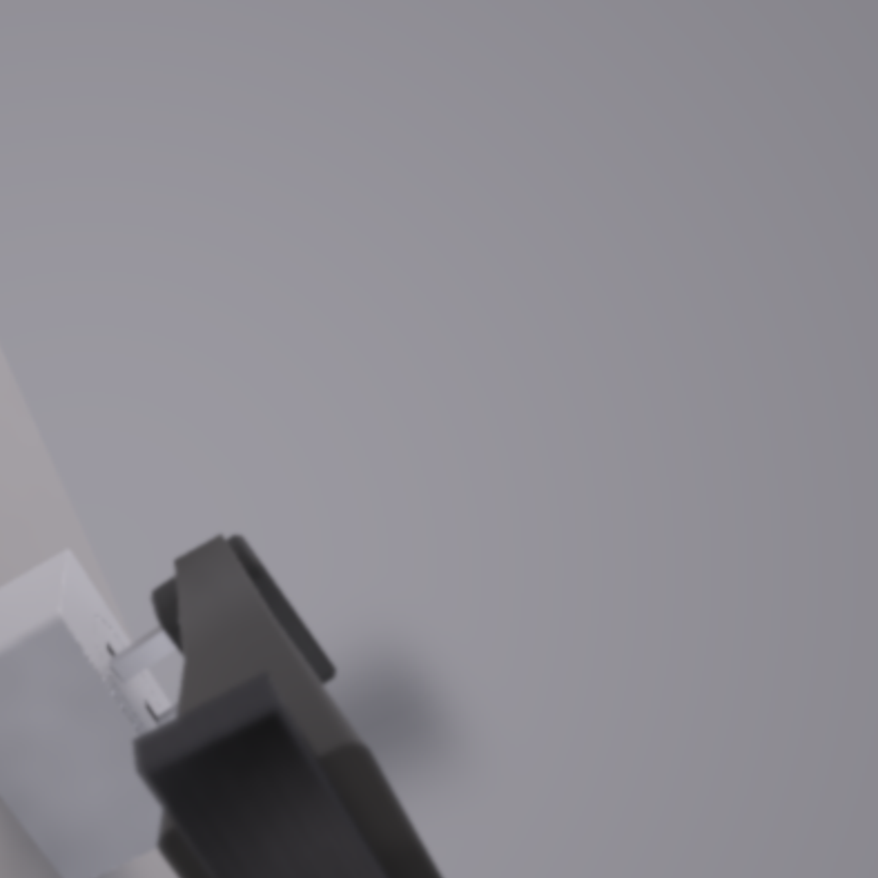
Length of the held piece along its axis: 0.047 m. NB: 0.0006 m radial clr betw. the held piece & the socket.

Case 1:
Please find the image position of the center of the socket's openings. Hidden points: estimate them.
[133, 684]

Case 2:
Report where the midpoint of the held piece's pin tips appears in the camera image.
[139, 700]

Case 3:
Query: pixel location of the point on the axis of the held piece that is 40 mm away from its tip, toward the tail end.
[265, 617]

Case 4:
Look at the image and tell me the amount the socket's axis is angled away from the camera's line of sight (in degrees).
77.9 deg

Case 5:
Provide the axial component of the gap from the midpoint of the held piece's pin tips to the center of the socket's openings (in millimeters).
3.6 mm

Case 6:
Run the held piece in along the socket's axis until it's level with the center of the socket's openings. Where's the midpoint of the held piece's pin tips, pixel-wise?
[128, 706]

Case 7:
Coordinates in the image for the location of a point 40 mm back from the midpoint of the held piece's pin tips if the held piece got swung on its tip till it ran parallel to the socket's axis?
[273, 630]

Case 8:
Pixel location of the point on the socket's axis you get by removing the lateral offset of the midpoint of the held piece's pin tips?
[143, 678]

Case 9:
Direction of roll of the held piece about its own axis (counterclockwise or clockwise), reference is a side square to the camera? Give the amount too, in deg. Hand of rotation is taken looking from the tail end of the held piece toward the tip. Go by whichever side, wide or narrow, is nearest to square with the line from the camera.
counterclockwise, 28.4 deg

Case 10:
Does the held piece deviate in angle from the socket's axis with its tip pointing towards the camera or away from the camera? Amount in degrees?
0.0 deg

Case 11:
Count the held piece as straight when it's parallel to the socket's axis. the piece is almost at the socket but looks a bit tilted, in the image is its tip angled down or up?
its tip is angled down.

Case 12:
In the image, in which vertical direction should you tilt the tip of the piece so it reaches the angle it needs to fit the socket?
Up

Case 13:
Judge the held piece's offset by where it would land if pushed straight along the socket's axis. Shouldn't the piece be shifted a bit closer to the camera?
No

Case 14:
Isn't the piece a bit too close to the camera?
Yes
